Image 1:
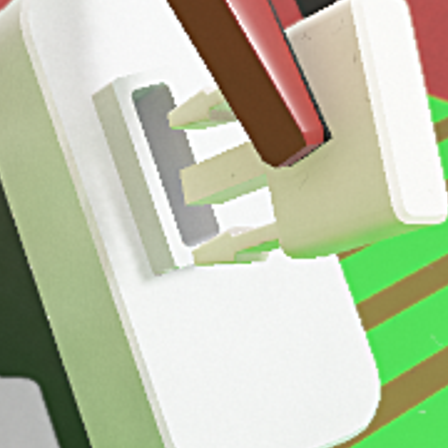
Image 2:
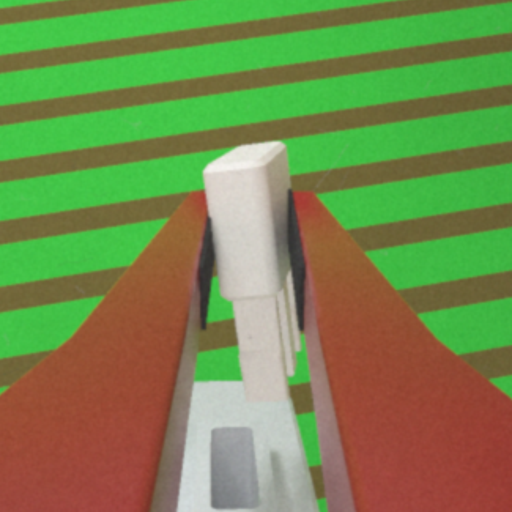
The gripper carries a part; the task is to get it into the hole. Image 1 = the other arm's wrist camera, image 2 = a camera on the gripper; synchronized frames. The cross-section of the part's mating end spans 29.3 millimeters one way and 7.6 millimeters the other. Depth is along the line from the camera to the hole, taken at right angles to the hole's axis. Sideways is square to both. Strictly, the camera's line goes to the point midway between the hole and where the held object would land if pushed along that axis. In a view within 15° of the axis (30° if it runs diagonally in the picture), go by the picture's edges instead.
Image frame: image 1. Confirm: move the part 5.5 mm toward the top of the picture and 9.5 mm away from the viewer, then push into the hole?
Not yet. Swing the part's rear end 7° toward the viewer, pivoting on its leading end. Roll it 12° anticlockwise, as seen from its rear end. Then make that move, and slide it straight in.
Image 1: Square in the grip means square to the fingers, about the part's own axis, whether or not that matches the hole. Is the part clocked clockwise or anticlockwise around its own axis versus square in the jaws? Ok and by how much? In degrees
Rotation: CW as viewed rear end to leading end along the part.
9° clockwise
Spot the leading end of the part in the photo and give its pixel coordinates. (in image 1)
[198, 188]
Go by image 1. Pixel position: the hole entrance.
[176, 164]
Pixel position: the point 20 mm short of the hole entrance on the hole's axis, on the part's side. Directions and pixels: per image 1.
[242, 132]
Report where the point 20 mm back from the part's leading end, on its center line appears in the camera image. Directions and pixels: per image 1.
[285, 152]
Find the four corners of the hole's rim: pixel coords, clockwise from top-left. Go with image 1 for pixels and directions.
[128, 90], [167, 80], [223, 237], [184, 249]
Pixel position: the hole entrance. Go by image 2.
[233, 463]
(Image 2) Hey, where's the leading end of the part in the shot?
[276, 371]
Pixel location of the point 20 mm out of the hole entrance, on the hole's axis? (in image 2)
[231, 364]
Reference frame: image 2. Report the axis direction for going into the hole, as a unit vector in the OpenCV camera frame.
[0.02, 0.97, 0.23]
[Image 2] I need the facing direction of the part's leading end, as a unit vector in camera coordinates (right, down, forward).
[0.14, 0.96, 0.22]
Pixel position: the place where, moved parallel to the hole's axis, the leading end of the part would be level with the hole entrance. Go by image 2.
[276, 445]
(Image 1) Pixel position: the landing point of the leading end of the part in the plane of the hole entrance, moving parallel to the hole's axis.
[148, 210]
